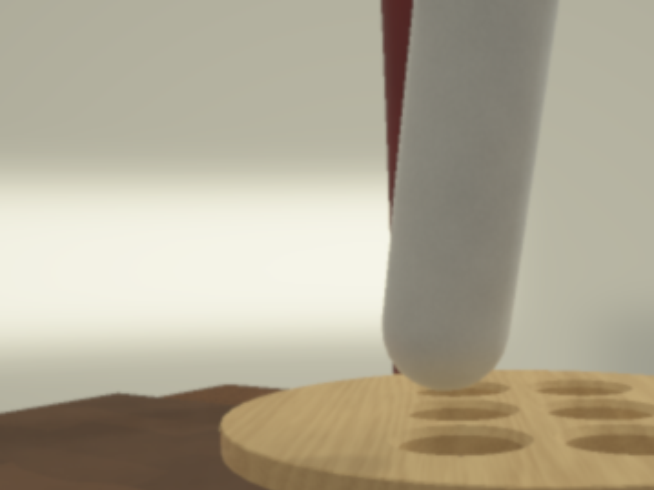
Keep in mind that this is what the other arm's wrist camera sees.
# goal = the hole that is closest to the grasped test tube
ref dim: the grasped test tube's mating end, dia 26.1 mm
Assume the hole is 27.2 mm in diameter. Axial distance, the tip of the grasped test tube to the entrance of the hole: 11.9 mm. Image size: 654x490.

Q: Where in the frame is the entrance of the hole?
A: (460, 439)
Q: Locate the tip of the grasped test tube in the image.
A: (437, 387)
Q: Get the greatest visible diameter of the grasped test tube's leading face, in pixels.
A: 25 px
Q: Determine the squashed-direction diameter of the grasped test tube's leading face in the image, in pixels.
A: 6 px
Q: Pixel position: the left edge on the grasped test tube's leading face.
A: (425, 386)
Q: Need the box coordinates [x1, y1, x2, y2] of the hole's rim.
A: [397, 426, 524, 453]
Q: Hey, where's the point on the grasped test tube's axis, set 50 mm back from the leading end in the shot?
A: (470, 131)
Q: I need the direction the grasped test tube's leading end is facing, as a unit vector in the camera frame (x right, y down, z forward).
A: [-0.11, 0.95, 0.31]
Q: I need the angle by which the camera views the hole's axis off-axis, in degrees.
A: 78 degrees
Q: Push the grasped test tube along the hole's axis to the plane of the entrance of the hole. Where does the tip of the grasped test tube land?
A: (438, 443)
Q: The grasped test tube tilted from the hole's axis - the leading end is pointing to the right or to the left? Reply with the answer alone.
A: Left
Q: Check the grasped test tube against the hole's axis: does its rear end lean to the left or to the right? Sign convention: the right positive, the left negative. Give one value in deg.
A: 7
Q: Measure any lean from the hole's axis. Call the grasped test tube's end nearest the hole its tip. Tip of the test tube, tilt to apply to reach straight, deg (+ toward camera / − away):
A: 5°
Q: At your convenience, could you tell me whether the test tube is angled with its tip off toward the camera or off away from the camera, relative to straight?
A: Away
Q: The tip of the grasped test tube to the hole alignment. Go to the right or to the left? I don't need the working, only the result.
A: Right
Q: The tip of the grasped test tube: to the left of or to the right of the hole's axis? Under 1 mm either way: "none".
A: Left
